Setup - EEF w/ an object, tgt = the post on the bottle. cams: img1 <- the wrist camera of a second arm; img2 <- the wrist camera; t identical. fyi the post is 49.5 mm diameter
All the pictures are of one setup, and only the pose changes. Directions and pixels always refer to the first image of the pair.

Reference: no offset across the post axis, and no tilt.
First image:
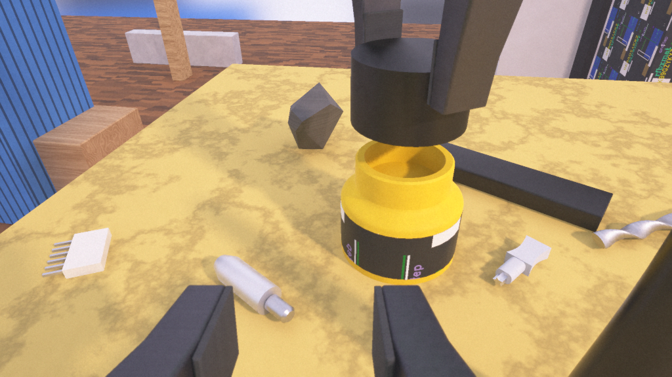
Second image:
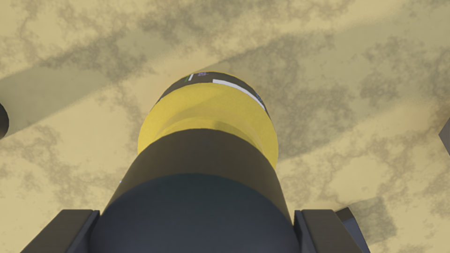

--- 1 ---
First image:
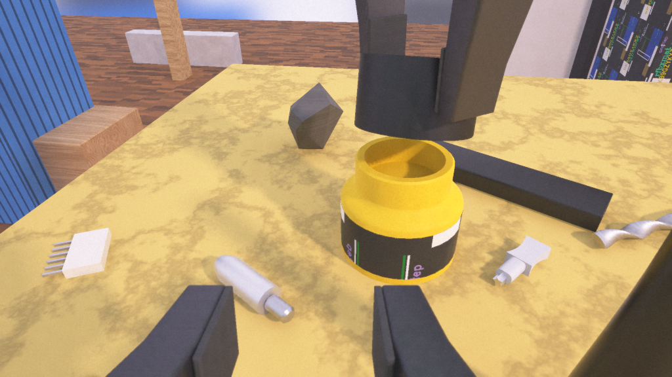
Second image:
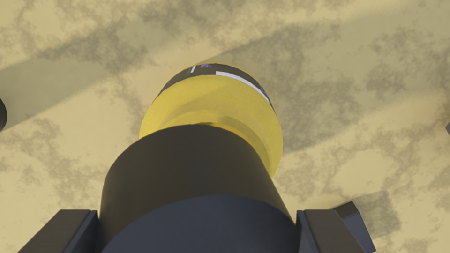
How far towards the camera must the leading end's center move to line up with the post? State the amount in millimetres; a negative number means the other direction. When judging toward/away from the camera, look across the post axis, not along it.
-5.8
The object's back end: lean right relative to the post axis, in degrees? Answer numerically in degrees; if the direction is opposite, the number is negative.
1.9
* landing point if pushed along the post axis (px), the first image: [409, 162]

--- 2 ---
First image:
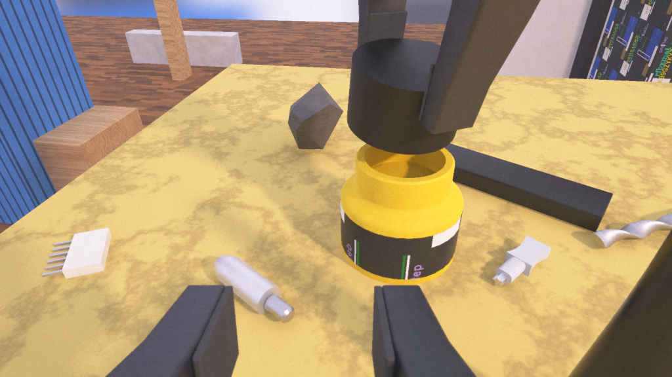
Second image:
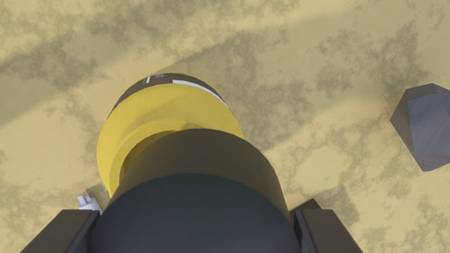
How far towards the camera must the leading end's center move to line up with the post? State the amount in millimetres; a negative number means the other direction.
8.5
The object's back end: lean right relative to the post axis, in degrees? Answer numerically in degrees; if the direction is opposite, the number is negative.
5.5
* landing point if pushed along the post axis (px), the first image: [398, 148]

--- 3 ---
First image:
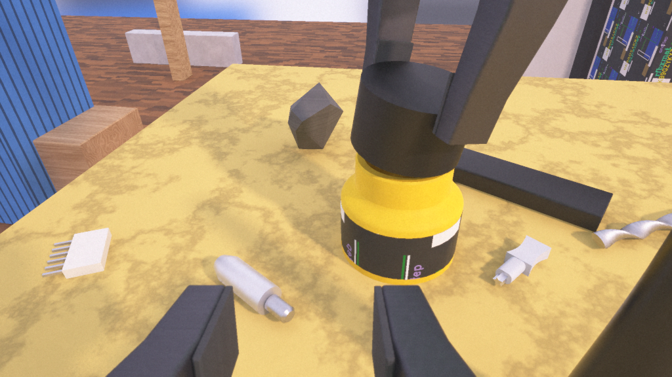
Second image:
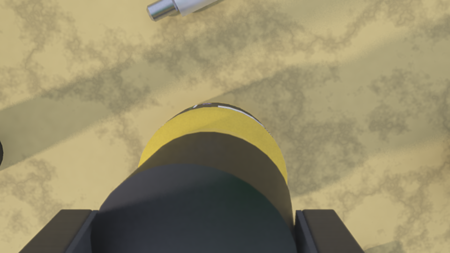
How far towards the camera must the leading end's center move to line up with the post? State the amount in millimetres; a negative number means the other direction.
0.6
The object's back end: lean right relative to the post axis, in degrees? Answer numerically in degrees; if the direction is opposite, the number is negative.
8.8
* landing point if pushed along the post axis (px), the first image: [403, 156]
